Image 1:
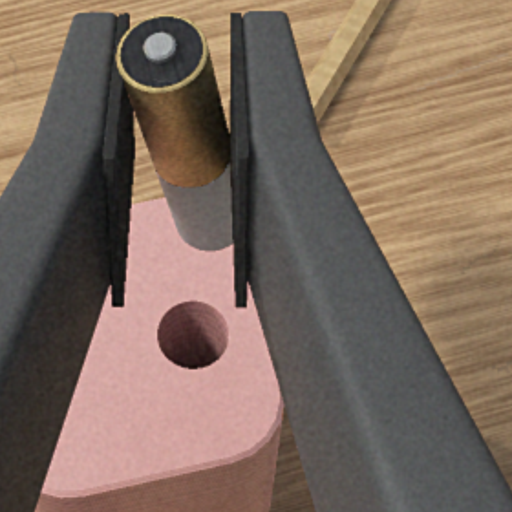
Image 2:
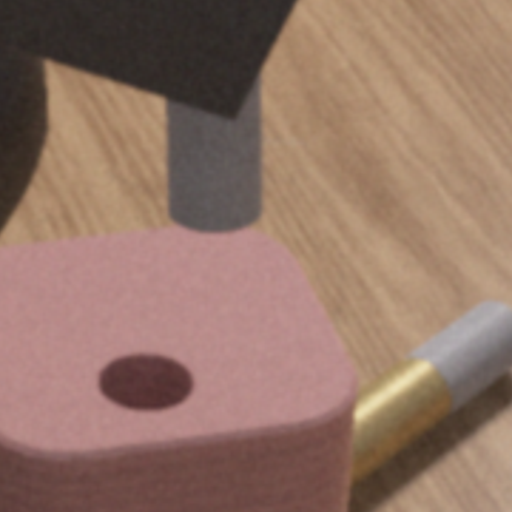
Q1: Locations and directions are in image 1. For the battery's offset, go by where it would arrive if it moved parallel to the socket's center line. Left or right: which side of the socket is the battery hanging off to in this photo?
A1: right

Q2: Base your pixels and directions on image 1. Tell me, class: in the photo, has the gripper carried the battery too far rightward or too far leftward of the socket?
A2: It has carried it too far rightward.

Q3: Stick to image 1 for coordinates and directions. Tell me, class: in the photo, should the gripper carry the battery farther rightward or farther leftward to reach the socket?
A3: It should carry it farther leftward.

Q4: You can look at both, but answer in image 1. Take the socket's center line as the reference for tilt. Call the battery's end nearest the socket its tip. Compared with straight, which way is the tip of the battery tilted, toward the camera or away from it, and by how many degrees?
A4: Away from the camera, 3°

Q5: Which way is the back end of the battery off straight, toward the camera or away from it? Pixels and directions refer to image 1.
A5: Toward the camera, by 3°.

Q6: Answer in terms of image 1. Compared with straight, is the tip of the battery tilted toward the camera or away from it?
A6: The tip is tilted 3° away from the camera.

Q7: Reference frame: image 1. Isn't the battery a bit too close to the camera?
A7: No

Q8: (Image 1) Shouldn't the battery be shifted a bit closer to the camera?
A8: Yes

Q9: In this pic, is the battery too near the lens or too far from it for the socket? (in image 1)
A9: Too far

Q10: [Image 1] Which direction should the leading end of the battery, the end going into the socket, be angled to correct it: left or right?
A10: left

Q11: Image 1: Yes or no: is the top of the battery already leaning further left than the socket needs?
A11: yes
